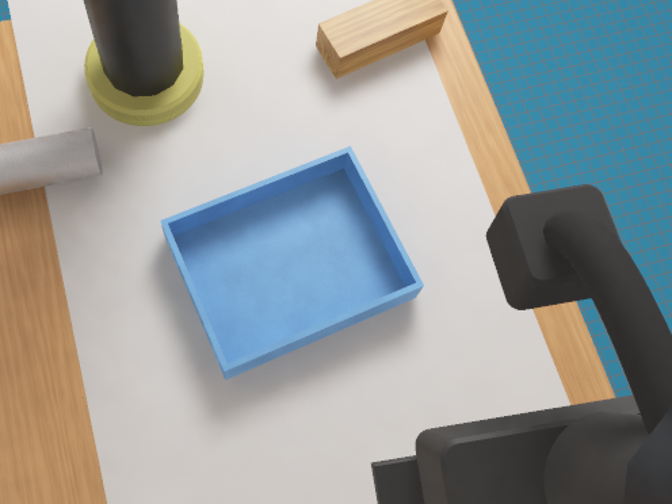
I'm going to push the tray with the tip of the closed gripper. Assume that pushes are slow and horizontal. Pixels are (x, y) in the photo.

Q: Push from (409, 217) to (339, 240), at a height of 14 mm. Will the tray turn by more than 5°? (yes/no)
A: no
